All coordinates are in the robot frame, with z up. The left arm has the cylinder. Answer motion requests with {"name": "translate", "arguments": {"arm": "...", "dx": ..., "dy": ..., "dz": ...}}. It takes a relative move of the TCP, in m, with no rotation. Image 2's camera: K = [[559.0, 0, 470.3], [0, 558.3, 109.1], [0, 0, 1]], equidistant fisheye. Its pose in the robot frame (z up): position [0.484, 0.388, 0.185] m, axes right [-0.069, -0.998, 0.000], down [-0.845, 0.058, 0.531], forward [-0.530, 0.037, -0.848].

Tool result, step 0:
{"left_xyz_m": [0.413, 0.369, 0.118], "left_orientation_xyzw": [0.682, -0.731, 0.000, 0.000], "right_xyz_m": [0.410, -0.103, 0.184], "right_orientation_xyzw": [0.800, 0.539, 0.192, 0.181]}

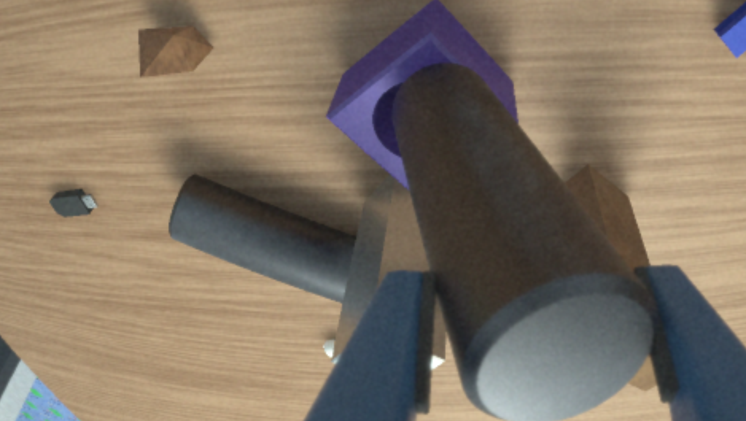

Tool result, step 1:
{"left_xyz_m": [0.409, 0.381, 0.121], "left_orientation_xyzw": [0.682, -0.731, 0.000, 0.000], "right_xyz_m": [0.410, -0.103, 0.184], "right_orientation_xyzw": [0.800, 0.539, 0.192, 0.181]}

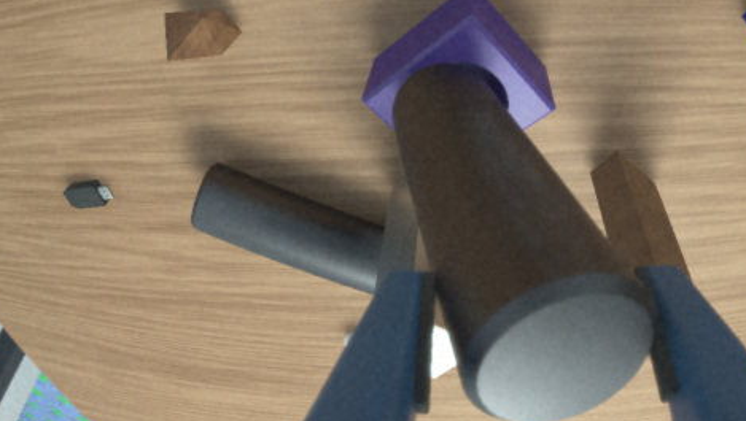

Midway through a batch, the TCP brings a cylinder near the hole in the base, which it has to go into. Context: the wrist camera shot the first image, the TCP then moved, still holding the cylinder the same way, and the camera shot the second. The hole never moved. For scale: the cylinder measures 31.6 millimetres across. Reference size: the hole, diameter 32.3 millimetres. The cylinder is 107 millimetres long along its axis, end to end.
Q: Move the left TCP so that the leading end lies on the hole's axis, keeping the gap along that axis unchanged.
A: {"name": "translate", "arguments": {"arm": "left", "dx": -0.004, "dy": -0.005, "dz": 0.000}}

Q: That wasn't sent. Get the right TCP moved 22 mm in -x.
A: {"name": "translate", "arguments": {"arm": "right", "dx": -0.022, "dy": 0.000, "dz": 0.000}}

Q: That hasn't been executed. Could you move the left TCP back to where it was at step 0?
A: {"name": "translate", "arguments": {"arm": "left", "dx": 0.004, "dy": -0.012, "dz": -0.003}}
